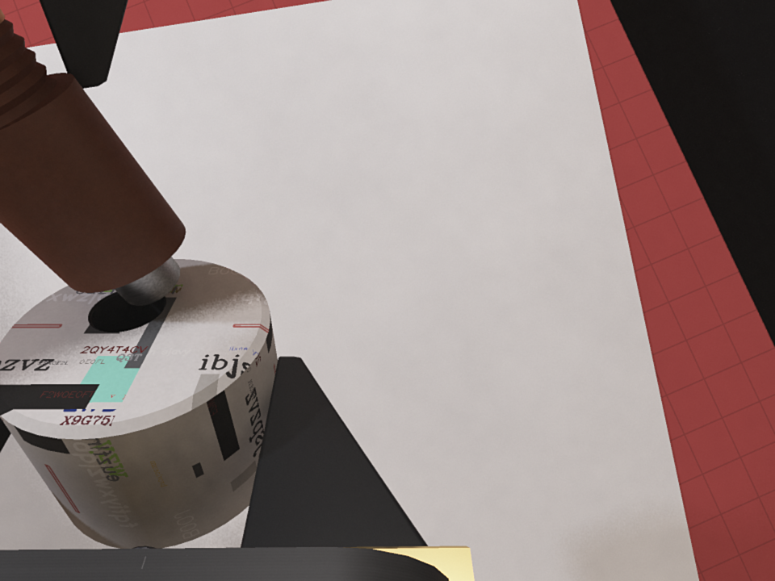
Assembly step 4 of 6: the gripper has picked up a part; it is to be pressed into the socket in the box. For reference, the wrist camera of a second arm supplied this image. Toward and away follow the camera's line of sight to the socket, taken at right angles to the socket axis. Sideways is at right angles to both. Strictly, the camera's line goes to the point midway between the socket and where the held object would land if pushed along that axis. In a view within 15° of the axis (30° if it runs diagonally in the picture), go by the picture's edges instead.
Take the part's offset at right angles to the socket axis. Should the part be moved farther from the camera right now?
No
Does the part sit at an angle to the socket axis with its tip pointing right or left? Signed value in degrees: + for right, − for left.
19
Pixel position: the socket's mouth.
[127, 308]
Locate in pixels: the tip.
[154, 283]
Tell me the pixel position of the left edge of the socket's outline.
[90, 319]
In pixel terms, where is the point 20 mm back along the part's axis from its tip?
[92, 215]
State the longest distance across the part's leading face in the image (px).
60
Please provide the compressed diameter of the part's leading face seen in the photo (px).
31
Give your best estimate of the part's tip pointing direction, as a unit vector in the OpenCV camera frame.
[0.27, 0.65, 0.71]
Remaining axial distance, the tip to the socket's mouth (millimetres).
2.2 mm
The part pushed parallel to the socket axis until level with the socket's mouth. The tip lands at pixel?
[156, 291]
